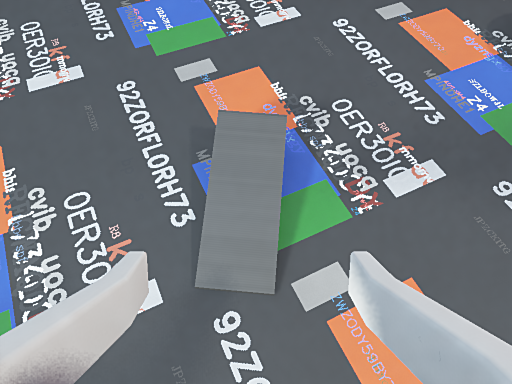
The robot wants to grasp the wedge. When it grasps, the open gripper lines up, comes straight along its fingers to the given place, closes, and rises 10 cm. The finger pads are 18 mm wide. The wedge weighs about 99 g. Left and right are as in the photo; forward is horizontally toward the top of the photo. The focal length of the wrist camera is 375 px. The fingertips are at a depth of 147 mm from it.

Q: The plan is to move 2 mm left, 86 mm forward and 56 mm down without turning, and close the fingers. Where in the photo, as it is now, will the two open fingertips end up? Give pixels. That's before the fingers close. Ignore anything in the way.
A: [184, 174] and [308, 174]

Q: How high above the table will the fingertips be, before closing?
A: 31 mm

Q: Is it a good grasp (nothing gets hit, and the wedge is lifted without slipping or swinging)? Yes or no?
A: No

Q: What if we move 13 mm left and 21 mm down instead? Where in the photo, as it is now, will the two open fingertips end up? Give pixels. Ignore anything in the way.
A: [128, 290] and [309, 289]

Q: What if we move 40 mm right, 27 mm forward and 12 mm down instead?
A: [251, 227] and [423, 227]

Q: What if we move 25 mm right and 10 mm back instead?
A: [210, 298] and [418, 298]

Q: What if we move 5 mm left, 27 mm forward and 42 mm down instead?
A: [165, 252] and [315, 252]

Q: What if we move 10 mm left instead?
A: [123, 273] and [325, 273]

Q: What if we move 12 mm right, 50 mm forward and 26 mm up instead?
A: [182, 131] and [377, 132]

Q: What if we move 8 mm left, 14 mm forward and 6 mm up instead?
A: [129, 232] and [328, 233]

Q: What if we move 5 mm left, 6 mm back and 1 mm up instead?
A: [131, 288] and [338, 288]
